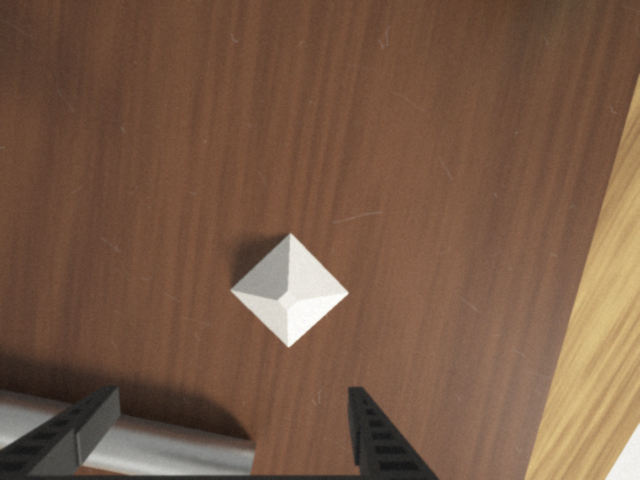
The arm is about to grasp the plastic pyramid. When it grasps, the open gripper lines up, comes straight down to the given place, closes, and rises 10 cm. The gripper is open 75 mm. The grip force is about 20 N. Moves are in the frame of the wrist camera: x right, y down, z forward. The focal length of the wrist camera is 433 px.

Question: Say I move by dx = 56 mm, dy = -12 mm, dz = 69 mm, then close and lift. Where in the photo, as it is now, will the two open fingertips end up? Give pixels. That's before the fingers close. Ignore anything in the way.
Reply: (300, 323) and (453, 324)

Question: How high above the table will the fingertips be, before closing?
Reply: 5 mm

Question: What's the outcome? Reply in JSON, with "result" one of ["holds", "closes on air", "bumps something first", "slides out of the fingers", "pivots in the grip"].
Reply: {"result": "bumps something first"}
